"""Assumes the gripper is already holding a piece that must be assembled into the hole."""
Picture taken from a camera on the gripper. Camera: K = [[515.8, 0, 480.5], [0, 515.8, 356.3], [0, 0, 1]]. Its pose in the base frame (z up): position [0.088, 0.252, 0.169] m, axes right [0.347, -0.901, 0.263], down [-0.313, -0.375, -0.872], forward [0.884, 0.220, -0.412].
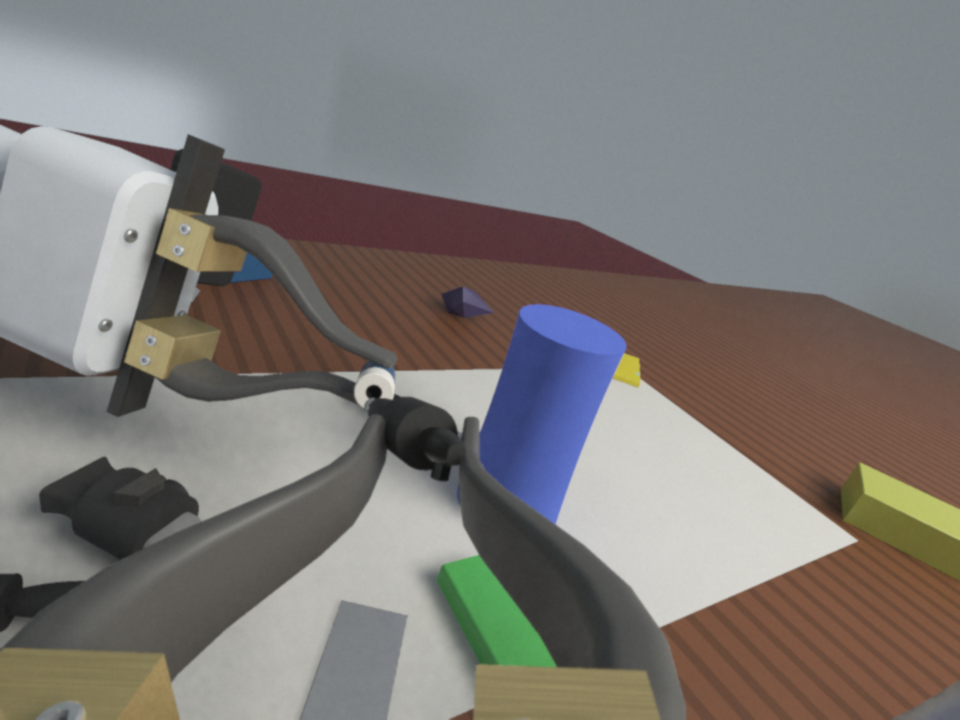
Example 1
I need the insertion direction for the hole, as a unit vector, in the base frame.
[0.88, 0.42, -0.23]
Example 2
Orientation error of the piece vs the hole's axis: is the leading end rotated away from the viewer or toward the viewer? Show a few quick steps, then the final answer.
Leading end at (371, 406)
50 mm back along its center line: (421, 434)
If it were straight, that would be at (357, 473)
The difference has a component of 44.5 px toward the viewer
At about 3.89 px/mm, that's 44.5 / 3.89 = 11.4 mm
Its tail end leans asin(11.4 / 50) = 13° that way, so its leading end points away from the viewer
Answer: away
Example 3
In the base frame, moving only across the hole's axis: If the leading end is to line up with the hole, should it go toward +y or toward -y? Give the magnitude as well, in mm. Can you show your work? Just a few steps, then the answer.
Move to the right ≈ -0.3 mm, along [0.43, -0.90, 0.00]
Move away from the viewer ≈ -1.3 mm, along [-0.21, -0.10, -0.97]
y: -0.3 × -0.9 + -1.3 × -0.1 = 0.4 mm
Answer: +y, 0.4 mm
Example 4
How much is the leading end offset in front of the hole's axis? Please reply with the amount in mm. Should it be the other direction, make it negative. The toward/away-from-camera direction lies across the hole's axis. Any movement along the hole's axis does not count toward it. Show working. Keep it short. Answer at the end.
Leading end at (371, 406), hole at (373, 392)
Gap along the axis ≈ 11.0 mm
Pushed straight in, it lands at (373, 396)
Its miss has a component of 3.7 px away from the viewer
Scale that way ≈ 2.73 px/mm
Offset = 3.7 / 2.73 = 1.4 mm
Answer: -1.4
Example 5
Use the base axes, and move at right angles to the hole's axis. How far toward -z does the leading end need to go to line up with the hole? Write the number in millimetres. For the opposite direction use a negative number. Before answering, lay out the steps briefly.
Move to the right ≈ -0.3 mm, along [0.43, -0.90, 0.00]
Move away from the viewer ≈ -1.3 mm, along [-0.21, -0.10, -0.97]
z: -0.3 × 0.0 + -1.3 × -0.97 = 1.3 mm
Answer: -1.3
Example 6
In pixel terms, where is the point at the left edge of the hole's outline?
(365, 390)
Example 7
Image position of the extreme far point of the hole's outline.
(372, 400)
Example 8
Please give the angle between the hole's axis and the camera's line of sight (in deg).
18°
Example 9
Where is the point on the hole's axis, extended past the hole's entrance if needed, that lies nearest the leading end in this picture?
(371, 402)
